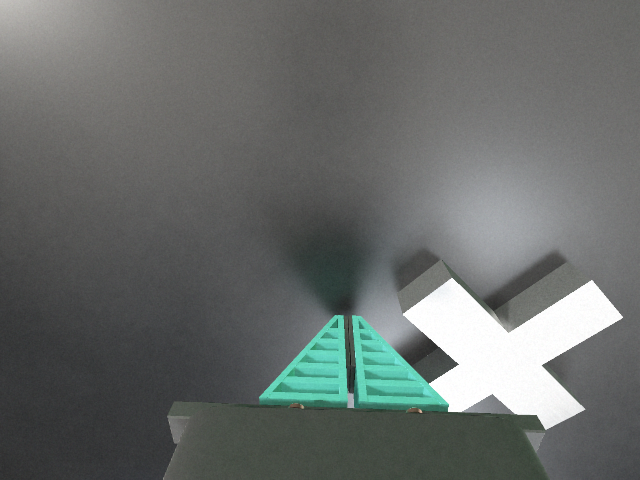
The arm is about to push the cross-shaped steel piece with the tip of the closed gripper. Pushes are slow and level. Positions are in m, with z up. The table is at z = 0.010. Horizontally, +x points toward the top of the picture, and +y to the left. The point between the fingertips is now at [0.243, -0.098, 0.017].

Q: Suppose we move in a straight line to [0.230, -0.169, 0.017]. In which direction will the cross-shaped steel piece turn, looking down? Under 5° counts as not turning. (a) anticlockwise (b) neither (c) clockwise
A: b
